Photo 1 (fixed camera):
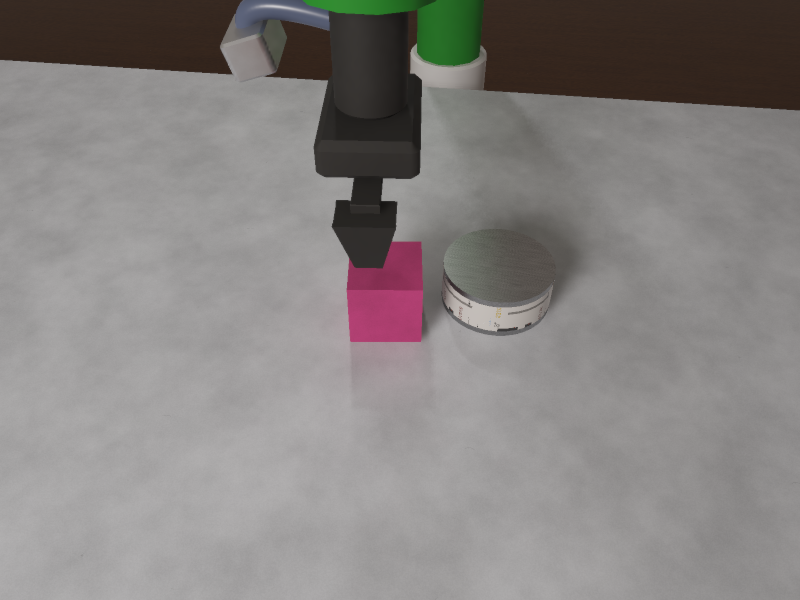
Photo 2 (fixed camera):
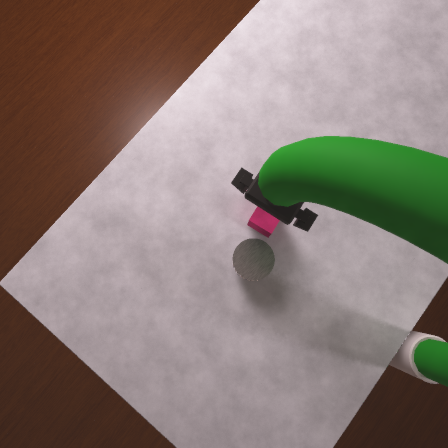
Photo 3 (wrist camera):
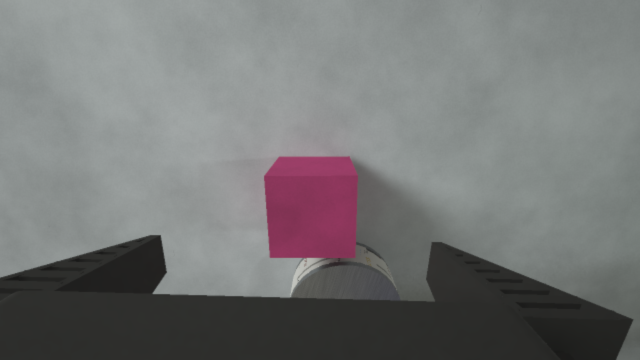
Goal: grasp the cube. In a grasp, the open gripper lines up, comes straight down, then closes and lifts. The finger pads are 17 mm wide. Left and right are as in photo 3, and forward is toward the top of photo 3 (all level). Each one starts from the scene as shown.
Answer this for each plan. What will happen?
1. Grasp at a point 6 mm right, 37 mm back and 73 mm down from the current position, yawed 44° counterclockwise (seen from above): It slips out as the fingers close.
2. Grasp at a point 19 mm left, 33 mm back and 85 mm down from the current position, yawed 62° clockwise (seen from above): A finger hits the can on the way in.
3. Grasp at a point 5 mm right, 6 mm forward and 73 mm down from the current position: It's held firmly, and lifts cleanly.
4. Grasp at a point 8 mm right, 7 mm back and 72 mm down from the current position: It's held firmly, and lifts cleanly.
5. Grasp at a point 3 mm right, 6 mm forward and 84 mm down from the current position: It's held firmly, and lifts cleanly.
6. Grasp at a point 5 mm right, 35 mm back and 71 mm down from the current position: It's held firmly, and lifts cleanly.
